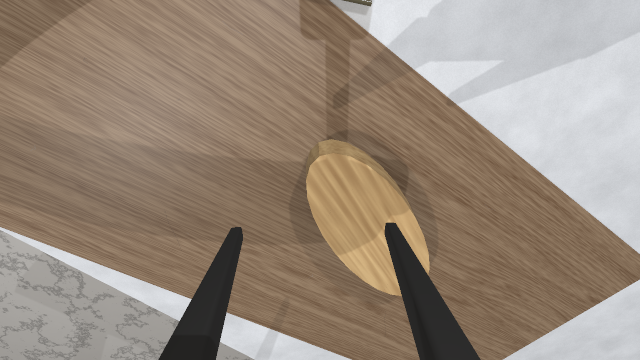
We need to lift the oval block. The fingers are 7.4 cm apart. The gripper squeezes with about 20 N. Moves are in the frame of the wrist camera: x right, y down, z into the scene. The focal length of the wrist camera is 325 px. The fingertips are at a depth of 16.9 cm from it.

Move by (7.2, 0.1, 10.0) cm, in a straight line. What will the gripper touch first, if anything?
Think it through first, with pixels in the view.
Path of the gripper's tip: (314, 230) to (402, 213)
Height above the table: 9.8 cm to 1.6 cm
After 11.3 cm, a finger hits the oval block at (352, 212).
Answer: The oval block

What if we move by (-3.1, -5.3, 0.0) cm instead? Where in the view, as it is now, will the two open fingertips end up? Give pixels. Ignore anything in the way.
(181, 129) and (324, 126)

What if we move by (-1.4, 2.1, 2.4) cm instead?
(228, 261) and (353, 257)

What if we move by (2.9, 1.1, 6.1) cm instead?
(304, 234) and (408, 230)

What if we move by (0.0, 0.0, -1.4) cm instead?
(235, 238) and (390, 233)

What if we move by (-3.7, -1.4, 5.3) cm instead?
(206, 198) and (315, 195)

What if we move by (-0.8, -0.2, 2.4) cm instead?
(239, 222) and (364, 218)

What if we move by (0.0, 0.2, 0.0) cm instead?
(242, 236) and (384, 231)
